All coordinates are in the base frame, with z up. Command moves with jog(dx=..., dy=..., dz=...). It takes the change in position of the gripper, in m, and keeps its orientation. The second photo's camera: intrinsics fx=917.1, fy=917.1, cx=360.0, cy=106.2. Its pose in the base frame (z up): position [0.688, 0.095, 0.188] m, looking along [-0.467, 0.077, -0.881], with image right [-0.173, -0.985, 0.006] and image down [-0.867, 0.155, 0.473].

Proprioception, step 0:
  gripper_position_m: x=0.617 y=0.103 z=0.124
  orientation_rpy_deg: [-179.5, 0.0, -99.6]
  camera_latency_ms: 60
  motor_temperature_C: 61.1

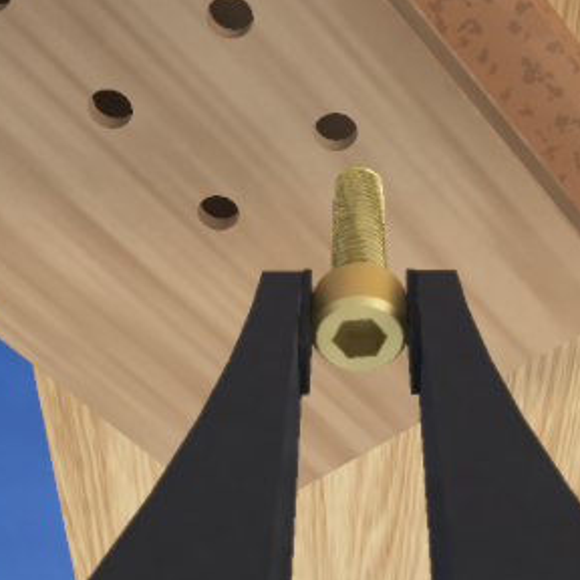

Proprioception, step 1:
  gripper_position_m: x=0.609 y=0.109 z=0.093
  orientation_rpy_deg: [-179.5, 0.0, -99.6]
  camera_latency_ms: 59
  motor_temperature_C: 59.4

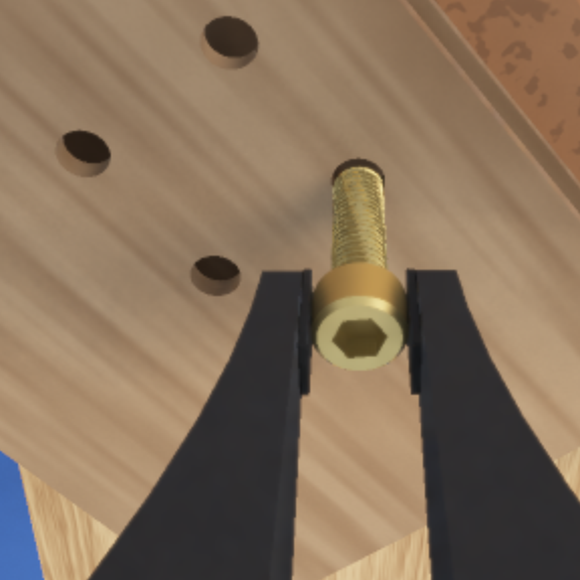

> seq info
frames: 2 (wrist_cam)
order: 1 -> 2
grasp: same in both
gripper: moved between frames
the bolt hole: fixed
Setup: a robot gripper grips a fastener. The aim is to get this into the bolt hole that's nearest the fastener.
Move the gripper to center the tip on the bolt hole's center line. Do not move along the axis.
jog(dx=0.001, dy=0.000, dz=0.000)
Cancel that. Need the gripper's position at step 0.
x=0.617 y=0.103 z=0.124
